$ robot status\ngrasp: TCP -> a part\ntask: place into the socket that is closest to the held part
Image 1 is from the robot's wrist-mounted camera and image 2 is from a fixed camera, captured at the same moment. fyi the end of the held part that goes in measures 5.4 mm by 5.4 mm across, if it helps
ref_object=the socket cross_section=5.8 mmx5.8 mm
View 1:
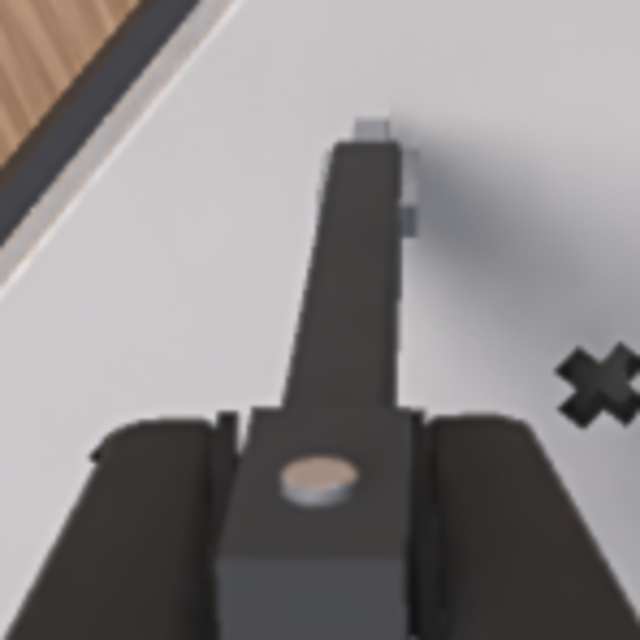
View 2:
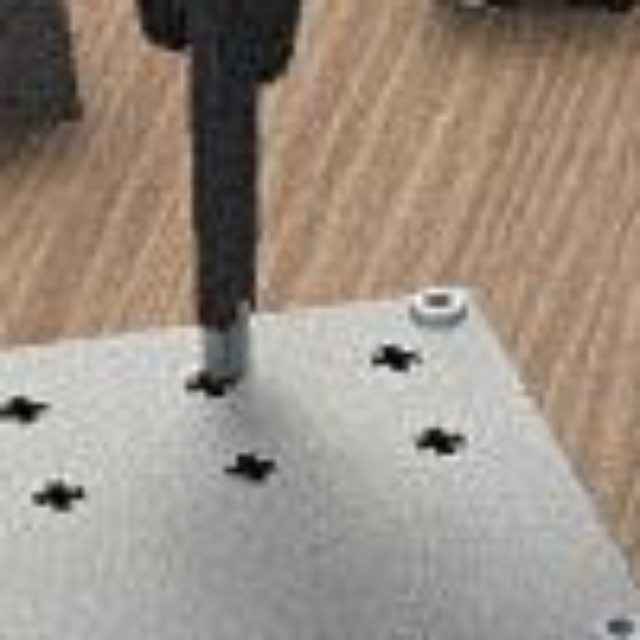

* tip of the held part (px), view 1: (372, 164)
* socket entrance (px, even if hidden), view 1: (366, 207)
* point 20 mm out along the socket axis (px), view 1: (369, 346)
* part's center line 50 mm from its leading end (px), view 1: (330, 535)
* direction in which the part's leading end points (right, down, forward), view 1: [0.07, -0.40, 0.91]
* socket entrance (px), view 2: (211, 384)
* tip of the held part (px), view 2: (227, 372)
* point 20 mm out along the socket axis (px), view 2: (211, 235)
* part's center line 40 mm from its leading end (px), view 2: (224, 59)
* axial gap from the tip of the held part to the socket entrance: 0 mm
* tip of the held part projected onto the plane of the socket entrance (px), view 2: (227, 374)
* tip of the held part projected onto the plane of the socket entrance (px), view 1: (372, 162)

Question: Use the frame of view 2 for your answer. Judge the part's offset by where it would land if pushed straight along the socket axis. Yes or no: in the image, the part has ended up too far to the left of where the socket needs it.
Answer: No

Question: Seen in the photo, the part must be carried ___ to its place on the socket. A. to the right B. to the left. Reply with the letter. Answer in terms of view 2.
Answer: B

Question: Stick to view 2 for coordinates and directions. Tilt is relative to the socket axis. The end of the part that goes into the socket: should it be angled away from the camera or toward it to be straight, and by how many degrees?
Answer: Away from the camera, 3°

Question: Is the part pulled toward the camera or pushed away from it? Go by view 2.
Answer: pushed

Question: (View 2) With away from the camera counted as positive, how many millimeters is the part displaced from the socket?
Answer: 2 mm

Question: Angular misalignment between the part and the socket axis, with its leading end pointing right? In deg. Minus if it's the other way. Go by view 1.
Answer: 2

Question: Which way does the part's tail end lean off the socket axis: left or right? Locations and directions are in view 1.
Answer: left
